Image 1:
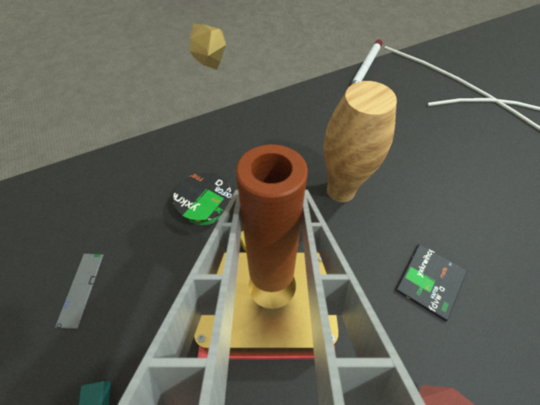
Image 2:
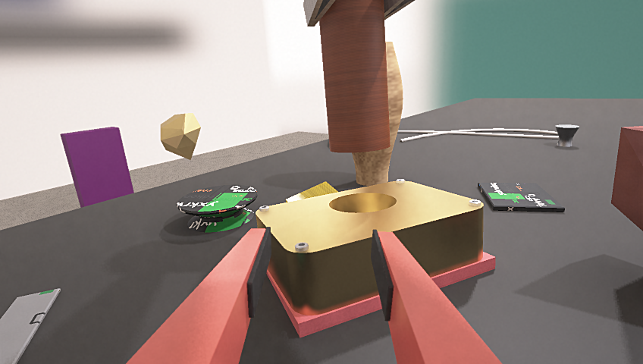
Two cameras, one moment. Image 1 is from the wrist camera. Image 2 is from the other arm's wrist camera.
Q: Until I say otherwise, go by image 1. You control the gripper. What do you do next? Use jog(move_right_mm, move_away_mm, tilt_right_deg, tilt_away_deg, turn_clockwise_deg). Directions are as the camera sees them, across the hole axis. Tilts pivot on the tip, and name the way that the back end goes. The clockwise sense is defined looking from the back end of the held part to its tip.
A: jog(0.4, 1.8, 0, 0, 0)
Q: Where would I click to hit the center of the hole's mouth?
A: (272, 284)
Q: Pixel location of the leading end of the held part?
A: (271, 270)
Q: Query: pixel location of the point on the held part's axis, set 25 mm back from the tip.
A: (271, 251)
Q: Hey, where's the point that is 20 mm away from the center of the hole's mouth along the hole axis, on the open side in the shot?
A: (272, 273)
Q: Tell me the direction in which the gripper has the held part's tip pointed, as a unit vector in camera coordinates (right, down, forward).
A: [0.00, 0.61, 0.80]
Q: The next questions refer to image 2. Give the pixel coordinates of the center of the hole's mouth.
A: (362, 201)
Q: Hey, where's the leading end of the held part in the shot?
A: (359, 147)
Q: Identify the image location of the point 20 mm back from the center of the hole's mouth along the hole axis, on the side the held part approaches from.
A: (359, 163)
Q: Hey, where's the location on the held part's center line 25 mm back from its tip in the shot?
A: (356, 95)
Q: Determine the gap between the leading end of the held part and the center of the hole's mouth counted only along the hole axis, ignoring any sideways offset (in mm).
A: 28.2
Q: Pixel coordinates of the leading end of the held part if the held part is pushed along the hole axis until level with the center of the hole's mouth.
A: (363, 202)
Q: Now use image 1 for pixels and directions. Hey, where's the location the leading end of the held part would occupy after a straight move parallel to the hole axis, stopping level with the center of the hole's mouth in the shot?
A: (271, 287)
